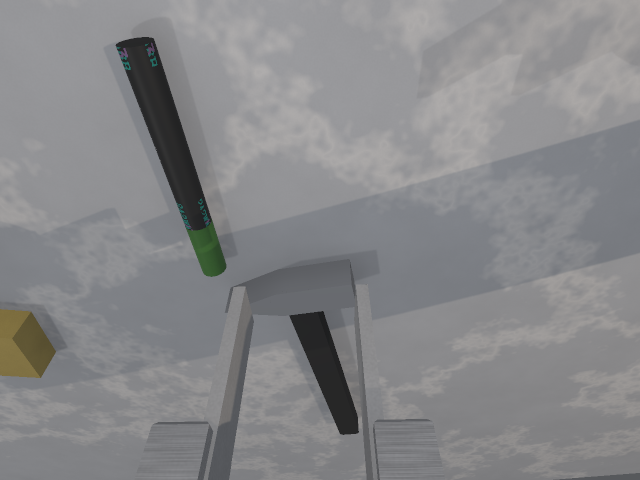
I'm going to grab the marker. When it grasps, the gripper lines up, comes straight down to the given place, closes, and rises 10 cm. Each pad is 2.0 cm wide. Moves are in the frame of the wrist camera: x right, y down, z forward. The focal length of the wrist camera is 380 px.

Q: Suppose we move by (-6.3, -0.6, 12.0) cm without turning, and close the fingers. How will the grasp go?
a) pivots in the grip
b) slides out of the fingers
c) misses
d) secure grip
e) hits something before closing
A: d

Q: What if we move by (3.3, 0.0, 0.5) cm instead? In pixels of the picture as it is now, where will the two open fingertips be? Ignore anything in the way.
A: (340, 302) and (442, 300)

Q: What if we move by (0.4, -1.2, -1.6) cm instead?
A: (252, 274) and (371, 271)

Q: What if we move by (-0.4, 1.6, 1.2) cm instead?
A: (246, 340) and (343, 338)

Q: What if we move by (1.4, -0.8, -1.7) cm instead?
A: (284, 287) and (404, 284)

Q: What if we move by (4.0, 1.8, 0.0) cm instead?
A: (360, 355) and (466, 353)

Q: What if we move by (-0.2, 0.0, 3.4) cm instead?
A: (259, 291) and (343, 290)

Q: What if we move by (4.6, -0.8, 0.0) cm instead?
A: (377, 283) and (483, 280)
